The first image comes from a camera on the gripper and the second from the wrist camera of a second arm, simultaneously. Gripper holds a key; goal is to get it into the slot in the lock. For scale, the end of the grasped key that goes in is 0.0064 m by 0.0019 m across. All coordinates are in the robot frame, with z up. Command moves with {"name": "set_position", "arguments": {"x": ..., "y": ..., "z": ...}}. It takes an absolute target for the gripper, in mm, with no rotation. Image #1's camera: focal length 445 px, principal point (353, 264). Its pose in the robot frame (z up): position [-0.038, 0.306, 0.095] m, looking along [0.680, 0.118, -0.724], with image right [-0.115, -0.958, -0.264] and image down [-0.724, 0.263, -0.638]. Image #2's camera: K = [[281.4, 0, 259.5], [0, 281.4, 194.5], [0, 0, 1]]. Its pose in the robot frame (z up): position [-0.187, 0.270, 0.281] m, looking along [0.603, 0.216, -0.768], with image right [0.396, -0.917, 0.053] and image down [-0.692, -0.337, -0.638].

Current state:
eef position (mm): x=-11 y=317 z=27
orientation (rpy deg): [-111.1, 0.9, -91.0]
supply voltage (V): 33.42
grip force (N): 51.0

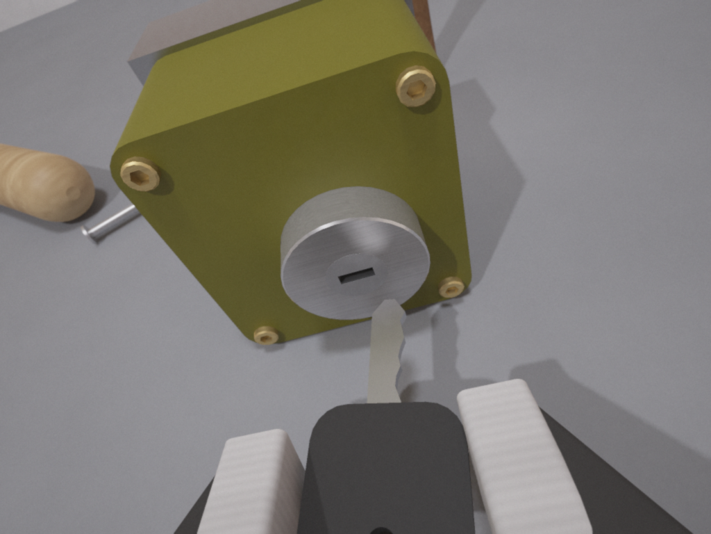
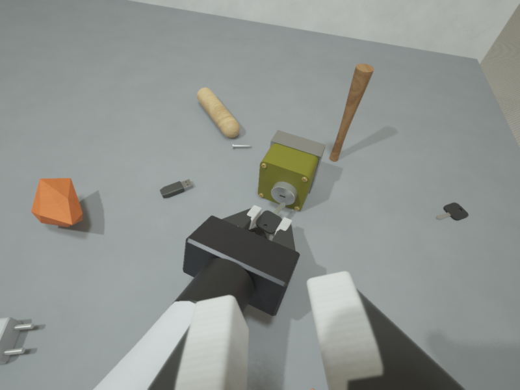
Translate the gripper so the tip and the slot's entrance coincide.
{"name": "set_position", "arguments": {"x": -4, "y": 322, "z": 29}}
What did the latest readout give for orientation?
[-111.1, 0.9, -91.0]
